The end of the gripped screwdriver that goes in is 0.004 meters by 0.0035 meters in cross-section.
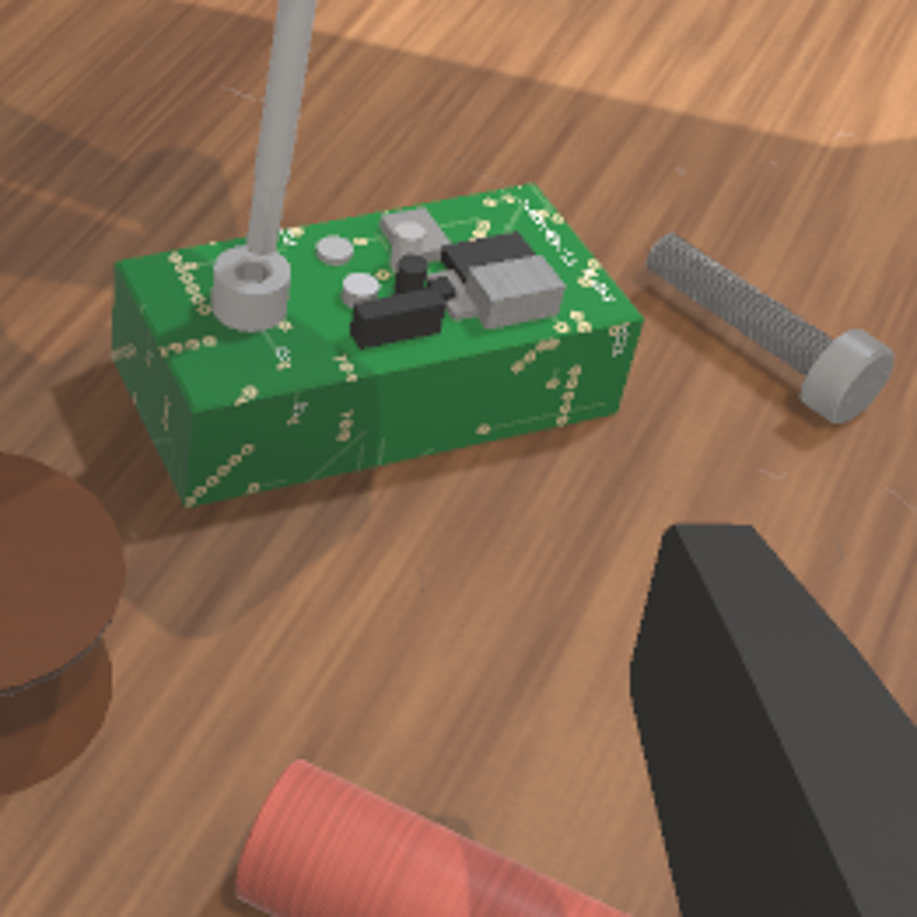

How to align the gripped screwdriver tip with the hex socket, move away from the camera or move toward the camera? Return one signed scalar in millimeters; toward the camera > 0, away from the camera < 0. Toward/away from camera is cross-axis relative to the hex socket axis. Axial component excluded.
1.0

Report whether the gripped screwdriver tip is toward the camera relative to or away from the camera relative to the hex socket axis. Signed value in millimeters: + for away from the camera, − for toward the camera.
1.0

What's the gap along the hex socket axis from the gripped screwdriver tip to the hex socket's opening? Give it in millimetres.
2.6 mm

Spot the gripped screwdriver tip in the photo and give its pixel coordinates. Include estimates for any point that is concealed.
(260, 247)

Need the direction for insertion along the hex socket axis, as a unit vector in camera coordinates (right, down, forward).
[-0.01, 0.73, 0.69]

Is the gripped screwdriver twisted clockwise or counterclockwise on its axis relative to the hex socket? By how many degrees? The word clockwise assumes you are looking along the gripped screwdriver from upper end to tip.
Can't tell exactly from this view: probably between 50.0° clockwise and 11.0° clockwise. A closer look or another angle would help.

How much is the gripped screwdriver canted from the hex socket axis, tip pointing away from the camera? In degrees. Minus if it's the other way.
-1.2

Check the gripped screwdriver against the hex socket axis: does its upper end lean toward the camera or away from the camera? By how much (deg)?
away, 1.2°

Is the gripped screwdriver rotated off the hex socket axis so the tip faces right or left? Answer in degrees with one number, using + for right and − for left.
-2.1

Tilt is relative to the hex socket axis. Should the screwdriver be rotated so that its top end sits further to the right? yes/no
no

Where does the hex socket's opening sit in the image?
(252, 269)

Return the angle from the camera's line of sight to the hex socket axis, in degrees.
51.1°

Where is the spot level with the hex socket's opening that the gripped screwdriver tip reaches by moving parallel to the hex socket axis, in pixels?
(259, 264)

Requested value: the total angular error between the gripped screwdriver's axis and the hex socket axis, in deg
2.4°
